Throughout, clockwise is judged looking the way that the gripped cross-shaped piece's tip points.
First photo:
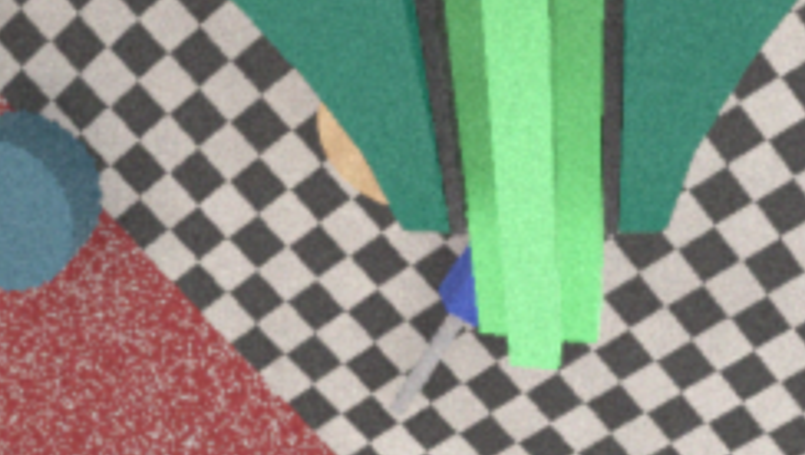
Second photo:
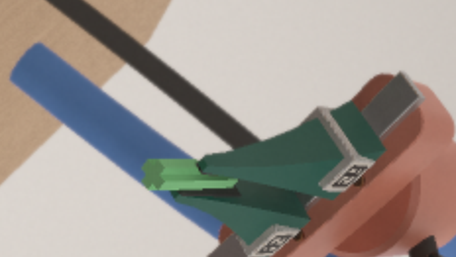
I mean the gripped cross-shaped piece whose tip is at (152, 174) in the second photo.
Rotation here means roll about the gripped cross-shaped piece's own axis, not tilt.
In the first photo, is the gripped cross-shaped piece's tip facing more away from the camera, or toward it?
Away
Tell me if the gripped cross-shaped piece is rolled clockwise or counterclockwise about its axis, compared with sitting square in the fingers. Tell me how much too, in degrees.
6° clockwise
